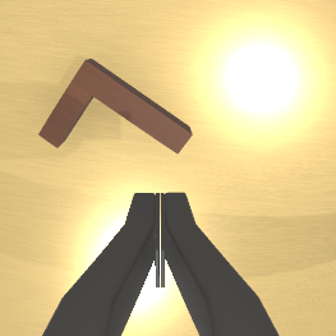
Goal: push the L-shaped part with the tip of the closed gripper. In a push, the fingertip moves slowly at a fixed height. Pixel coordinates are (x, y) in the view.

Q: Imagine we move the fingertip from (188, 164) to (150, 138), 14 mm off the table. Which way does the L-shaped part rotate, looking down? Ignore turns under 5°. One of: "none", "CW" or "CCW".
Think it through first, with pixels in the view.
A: In the view, it goes mostly left.
The center of mass is at (110, 107).
The push's line passes through the center of mass.
Pushing left, through the center of mass, slides it with almost no turn.
Answer: none
